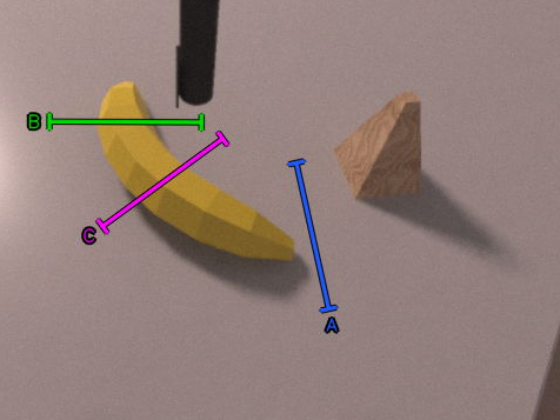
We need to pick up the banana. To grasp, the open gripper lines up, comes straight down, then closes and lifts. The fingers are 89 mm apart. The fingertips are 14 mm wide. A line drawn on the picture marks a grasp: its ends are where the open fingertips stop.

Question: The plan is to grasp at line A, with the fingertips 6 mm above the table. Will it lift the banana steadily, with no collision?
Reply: No.
